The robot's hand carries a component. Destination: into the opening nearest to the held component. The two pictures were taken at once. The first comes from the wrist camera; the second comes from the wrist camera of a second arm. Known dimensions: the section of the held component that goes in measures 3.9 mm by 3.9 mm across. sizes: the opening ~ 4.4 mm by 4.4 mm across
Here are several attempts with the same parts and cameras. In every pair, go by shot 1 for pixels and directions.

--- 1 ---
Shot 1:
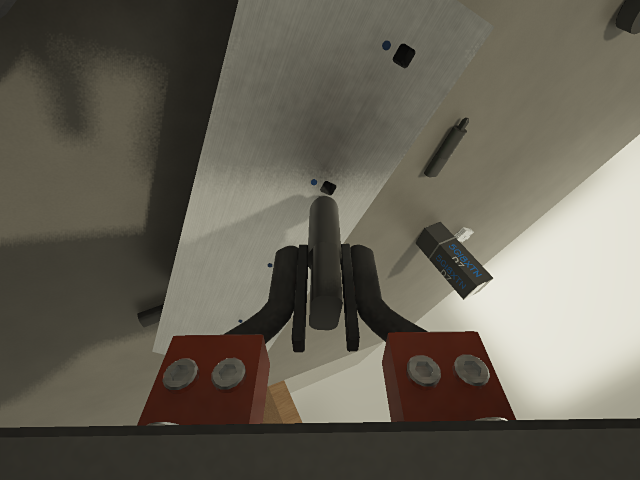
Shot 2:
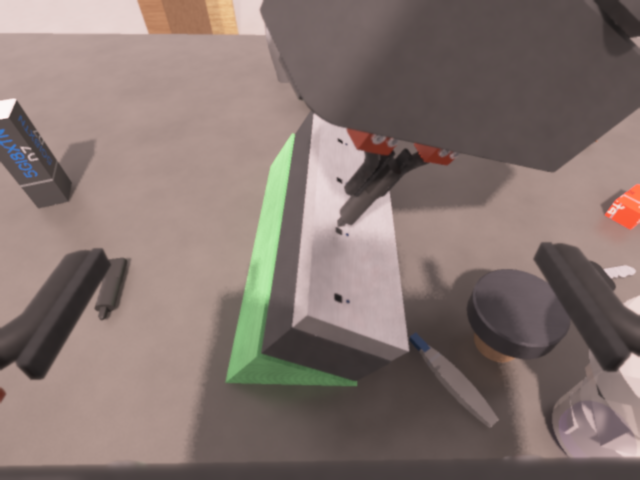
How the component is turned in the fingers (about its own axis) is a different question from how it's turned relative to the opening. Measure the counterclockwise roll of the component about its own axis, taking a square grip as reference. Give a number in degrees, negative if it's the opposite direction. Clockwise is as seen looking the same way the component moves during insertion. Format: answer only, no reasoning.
-7

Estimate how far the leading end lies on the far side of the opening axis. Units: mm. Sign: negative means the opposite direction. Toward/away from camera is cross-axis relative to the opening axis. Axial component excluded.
4
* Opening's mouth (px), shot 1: (328, 188)

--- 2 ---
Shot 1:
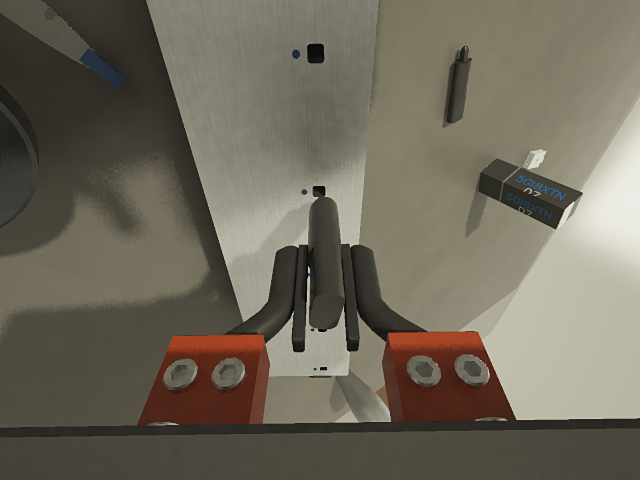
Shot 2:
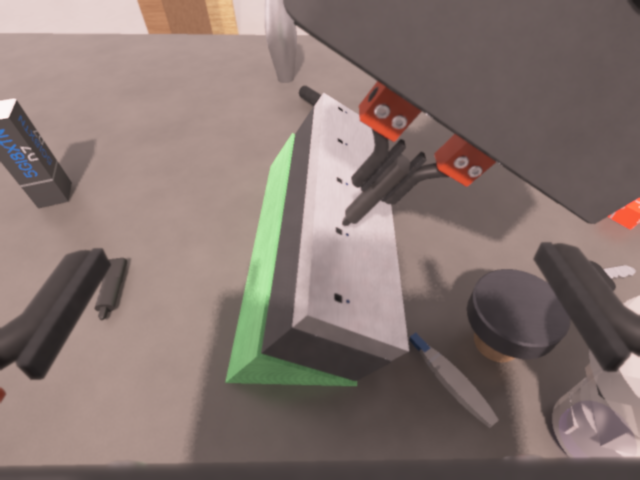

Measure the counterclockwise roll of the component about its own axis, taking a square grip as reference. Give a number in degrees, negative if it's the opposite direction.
-11

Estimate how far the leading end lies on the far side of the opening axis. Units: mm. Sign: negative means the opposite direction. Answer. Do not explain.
-1
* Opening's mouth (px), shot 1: (319, 191)

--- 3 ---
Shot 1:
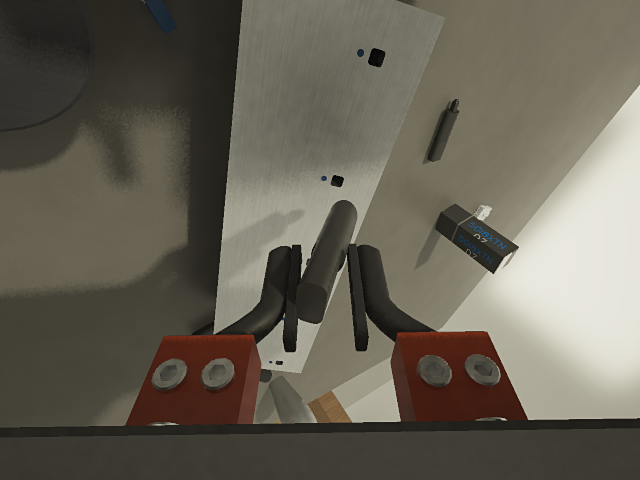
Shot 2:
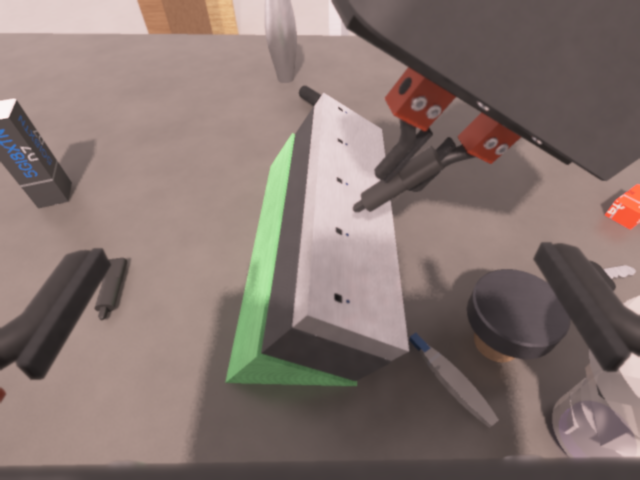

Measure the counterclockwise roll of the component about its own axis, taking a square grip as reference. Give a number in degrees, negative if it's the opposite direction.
-8

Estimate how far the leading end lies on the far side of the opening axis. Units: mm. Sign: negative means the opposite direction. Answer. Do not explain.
1
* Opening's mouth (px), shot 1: (337, 181)

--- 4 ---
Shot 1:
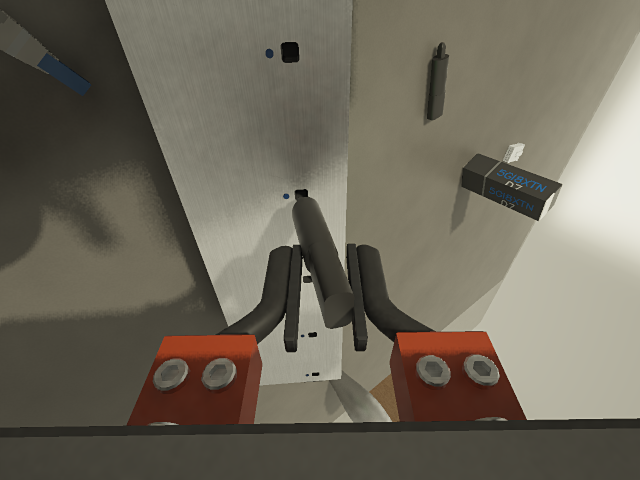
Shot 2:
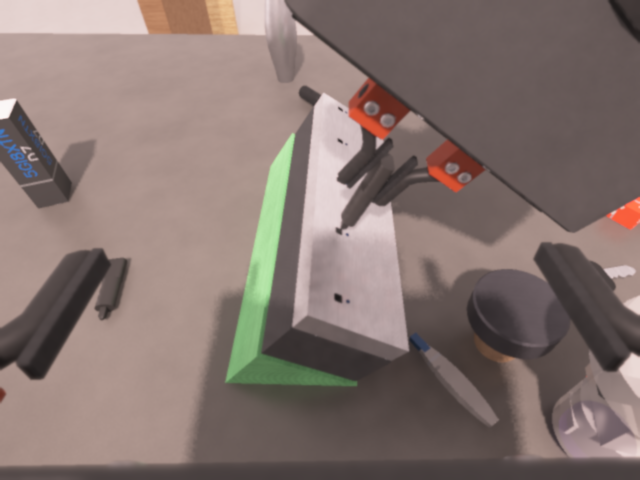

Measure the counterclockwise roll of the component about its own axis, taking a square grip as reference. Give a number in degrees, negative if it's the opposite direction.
0

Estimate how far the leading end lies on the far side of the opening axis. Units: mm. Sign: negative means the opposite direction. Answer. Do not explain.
0
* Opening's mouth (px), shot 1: (301, 195)
